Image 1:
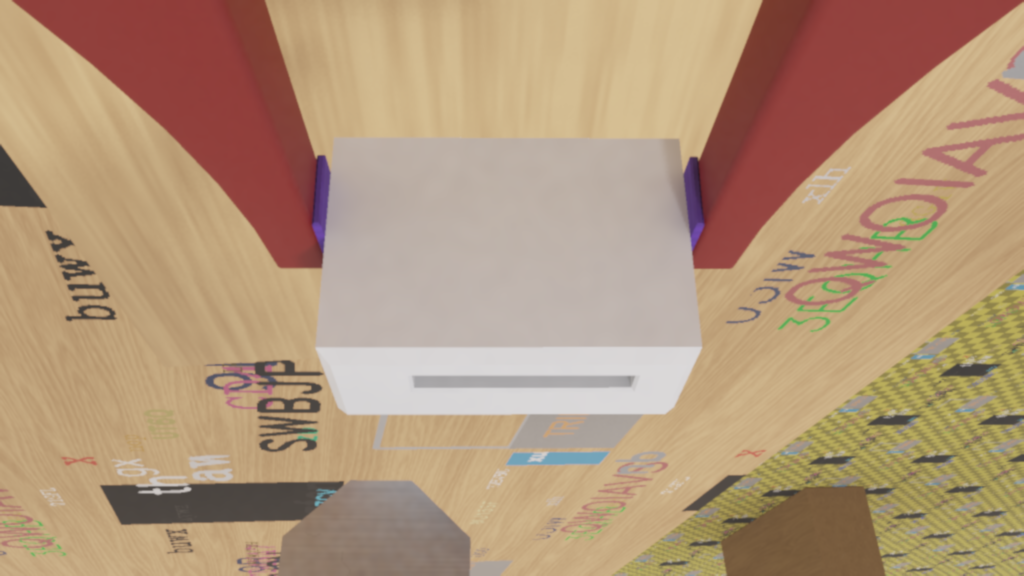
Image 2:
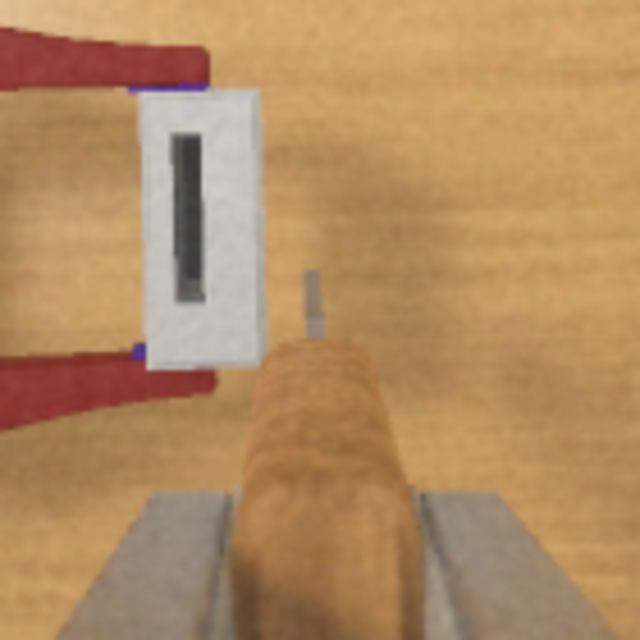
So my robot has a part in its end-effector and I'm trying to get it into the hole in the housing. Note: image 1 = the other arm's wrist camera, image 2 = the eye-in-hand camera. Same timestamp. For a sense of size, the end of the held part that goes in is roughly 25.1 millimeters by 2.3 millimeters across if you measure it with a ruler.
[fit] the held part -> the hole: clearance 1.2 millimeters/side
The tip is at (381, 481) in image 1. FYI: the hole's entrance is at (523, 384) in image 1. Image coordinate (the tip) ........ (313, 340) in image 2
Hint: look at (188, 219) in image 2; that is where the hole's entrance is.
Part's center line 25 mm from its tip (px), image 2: (315, 377)
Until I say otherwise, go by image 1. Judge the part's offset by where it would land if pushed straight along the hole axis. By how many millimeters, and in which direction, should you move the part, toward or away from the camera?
20.4 mm toward the camera
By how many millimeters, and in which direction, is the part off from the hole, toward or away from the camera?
20.4 mm away from the camera
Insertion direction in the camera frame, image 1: [-0.01, -0.89, 0.46]
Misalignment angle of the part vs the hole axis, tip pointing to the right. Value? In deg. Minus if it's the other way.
1.0
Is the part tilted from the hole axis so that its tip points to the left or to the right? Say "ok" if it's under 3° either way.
ok
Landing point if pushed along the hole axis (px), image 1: (383, 436)
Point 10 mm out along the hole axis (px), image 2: (184, 225)
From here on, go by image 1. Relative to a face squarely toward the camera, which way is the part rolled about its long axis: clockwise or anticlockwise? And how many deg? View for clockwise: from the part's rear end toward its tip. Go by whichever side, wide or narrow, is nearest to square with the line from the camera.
Anticlockwise, 7.0°
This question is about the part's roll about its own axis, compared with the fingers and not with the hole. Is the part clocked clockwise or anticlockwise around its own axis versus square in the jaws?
Anticlockwise
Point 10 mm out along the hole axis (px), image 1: (525, 461)
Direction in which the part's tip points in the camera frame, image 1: [0.00, -0.87, 0.49]
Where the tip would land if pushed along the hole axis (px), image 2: (311, 333)
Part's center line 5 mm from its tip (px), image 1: (379, 517)
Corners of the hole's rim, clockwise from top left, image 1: (411, 377), (636, 376), (631, 390), (414, 391)
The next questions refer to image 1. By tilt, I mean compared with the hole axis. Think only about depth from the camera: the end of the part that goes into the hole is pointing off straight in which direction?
Away from the camera
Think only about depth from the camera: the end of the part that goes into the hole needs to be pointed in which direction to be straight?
Toward the camera
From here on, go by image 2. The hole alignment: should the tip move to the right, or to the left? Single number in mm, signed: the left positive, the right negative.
20.2
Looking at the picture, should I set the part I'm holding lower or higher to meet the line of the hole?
higher
